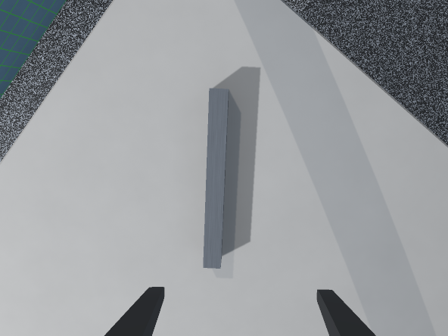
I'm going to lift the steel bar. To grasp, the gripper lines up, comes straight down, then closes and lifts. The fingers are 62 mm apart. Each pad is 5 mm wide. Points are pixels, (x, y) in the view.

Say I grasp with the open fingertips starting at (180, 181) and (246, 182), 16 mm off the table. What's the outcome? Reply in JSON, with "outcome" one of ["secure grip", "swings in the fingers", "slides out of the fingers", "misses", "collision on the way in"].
{"outcome": "secure grip"}
